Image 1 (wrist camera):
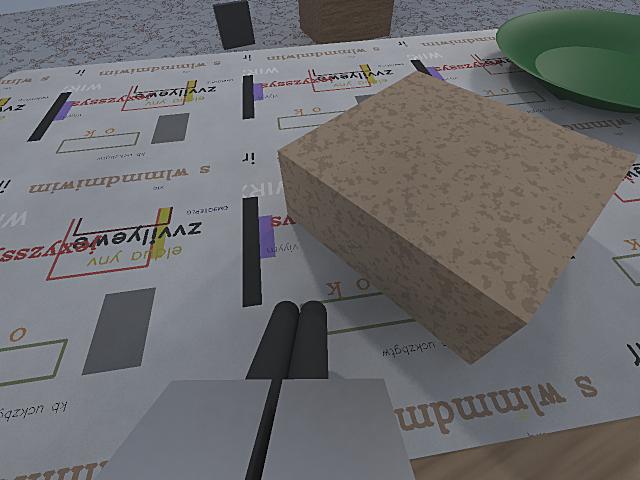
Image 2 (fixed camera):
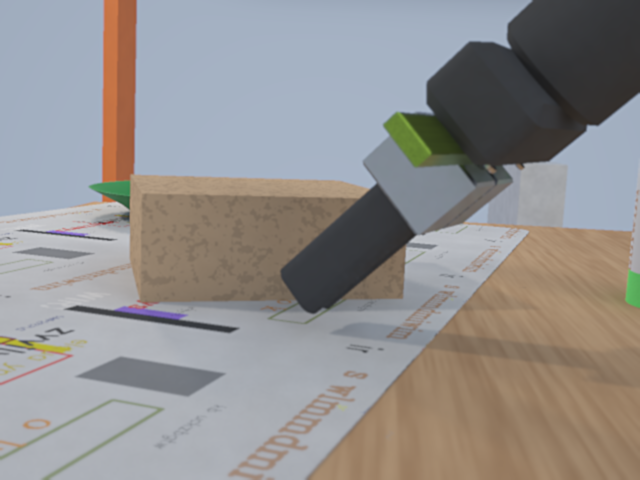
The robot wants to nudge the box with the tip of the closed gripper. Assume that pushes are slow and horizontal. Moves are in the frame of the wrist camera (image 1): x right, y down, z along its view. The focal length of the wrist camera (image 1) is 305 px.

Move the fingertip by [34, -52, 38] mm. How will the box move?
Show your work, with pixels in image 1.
The push goes from [300, 325] to [370, 203].
In image 1, it goes mostly up.
The center of mass is at [438, 189]. Projected to the push's height, it's at [433, 202].
The push's line passes left of the center of mass.
Pushing up, left of the center of mass, turns it clockwise.
Answer: It slides, and turns clockwise by about 20° (seen from above).

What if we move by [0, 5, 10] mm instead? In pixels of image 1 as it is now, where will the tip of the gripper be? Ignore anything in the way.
[302, 330]
